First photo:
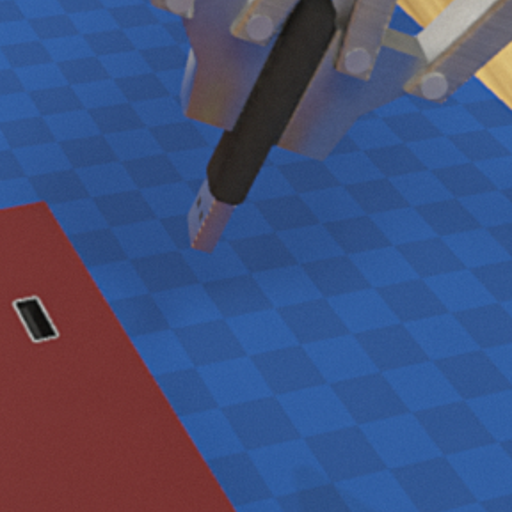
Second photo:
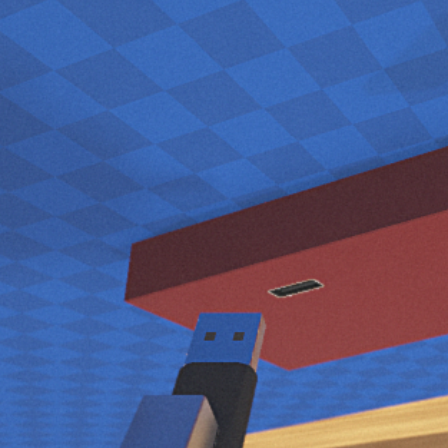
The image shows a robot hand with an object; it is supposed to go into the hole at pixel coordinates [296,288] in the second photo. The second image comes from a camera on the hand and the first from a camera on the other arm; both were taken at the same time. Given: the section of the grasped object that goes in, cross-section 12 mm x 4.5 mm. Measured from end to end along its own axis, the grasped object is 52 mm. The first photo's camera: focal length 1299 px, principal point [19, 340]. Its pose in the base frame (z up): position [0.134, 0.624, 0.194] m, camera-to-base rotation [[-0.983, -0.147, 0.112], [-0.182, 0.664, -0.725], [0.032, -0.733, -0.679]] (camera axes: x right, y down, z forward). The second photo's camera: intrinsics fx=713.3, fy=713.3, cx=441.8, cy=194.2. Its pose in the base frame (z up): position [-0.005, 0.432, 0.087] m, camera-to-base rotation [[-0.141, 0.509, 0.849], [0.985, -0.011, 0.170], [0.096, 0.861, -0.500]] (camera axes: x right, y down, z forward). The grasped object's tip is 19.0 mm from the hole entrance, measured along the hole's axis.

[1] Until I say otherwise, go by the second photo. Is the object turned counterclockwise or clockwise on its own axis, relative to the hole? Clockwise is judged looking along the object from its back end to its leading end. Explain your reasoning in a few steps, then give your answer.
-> Across its leading end, its midline runs from [202, 318] to [264, 318]
Matched to the hole, that would run from [207, 325] to [259, 311]
So it's rolled about 23° clockwise
=> clockwise
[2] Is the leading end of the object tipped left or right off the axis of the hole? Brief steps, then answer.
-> Leading end at [233, 318]
10 mm back along its center line: [221, 363]
If it were straight, that would be at [230, 369]
The difference has a component of 8.5 px left
At about 5.64 px/mm, that's 8.5 / 5.64 = 1.5 mm
Its back end leans asin(1.5 / 10) = 9° that way, so its leading end points right
=> right
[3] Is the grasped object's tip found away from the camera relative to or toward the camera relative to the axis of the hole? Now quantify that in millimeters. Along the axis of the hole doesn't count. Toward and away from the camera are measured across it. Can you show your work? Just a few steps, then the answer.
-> The second photo: leading end at [233, 318], hole at [296, 288]
The first photo: leading end at [199, 235], hole at [35, 319]
Let g be the gap along the axis, d the offset away from the second photo's camera, and s the offset to the right in the second photo
s ≈ -13.0 mm
In the second photo it looks 5.6 mm out along the axis: 0.92 g + 0.39 d + 0.02 s = 5.6
In the first photo it looks 31.6 mm across the axis (right is positive): -0.98 d - 0.21 s = 31.6
Solving: g = 18.9 mm, d = -29.5 mm
=> toward, 29.5 mm
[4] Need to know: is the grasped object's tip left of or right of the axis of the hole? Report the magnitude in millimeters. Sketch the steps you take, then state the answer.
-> Leading end at [233, 318], hole at [296, 288]
Gap along the axis ≈ 19.0 mm
Pushed straight in, it lands at [238, 231]
Its miss has a component of 59.1 px left
Scale that way ≈ 4.55 px/mm
Offset = 59.1 / 4.55 = 13.0 mm
=> left, 13.0 mm
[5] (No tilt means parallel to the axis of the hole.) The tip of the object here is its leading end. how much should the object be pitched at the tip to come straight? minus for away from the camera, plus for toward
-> +15°
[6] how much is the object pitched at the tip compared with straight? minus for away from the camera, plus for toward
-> -15°
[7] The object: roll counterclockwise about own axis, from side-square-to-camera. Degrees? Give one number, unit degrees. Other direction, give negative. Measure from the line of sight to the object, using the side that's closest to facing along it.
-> 20
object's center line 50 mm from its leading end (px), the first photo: [311, 11]
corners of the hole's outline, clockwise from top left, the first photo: [13, 302], [36, 297], [57, 336], [34, 341]
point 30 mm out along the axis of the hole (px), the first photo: [41, 201]
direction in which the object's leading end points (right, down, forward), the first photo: [-0.32, 0.75, 0.58]
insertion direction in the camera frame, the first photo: [-0.03, 0.73, 0.68]
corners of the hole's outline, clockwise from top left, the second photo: [268, 291], [312, 279], [323, 286], [279, 297]
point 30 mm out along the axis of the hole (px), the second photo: [295, 412]
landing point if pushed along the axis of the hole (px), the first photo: [187, 306]
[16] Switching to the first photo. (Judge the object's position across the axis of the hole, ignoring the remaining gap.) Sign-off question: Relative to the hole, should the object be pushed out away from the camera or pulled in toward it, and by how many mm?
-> In toward the camera, 8.9 mm
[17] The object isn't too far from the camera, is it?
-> Yes, it is.
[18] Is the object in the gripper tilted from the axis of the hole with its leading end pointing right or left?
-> left
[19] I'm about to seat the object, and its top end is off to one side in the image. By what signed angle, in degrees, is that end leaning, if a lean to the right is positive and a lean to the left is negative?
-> 16°
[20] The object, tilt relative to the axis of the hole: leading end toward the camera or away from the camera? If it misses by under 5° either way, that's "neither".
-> toward
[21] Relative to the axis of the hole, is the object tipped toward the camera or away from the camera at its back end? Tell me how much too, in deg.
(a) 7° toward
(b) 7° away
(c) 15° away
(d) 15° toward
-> b
